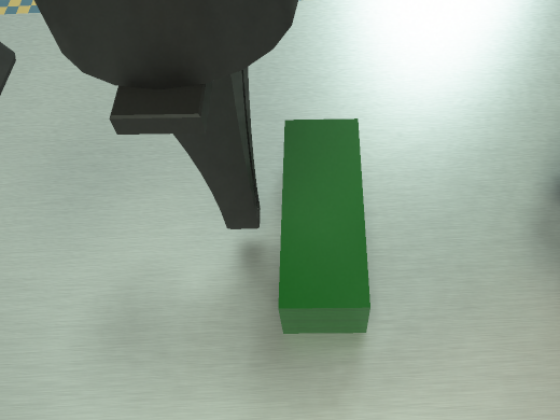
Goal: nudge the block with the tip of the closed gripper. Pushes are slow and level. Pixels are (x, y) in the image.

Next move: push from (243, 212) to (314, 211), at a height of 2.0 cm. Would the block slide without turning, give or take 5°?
Yes.
